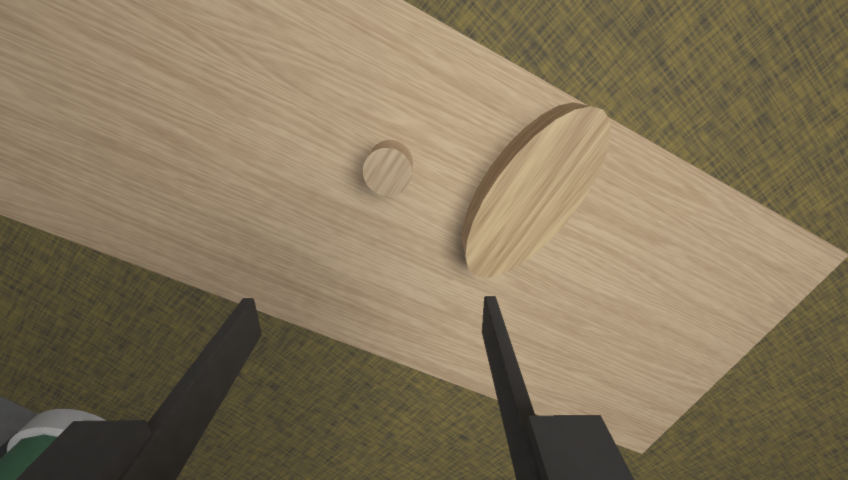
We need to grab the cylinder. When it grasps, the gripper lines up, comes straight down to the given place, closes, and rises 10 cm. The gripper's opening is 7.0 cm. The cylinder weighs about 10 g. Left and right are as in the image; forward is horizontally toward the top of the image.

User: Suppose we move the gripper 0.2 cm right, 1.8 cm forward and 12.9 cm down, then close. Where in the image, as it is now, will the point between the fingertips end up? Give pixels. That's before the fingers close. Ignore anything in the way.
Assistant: (396, 164)

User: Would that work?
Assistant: Yes
